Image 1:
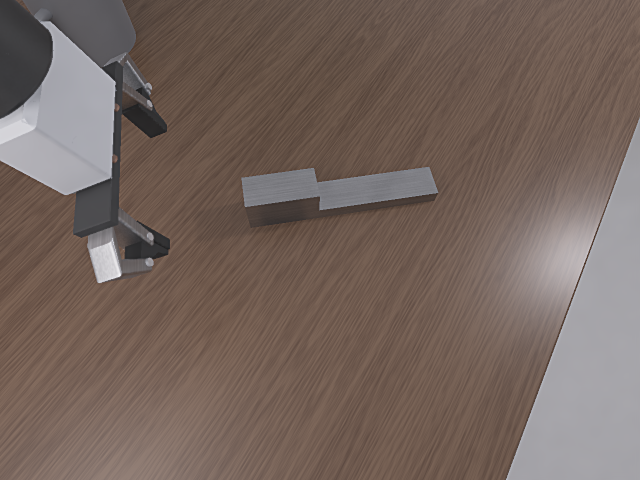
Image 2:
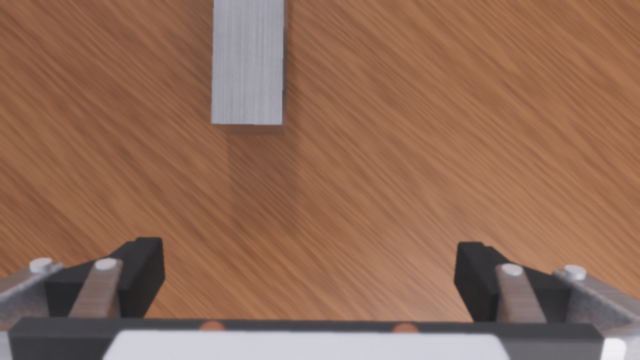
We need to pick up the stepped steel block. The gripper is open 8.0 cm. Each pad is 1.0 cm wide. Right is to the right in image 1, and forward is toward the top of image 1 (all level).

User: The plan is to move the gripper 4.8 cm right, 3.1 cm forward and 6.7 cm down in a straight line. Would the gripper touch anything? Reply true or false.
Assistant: false
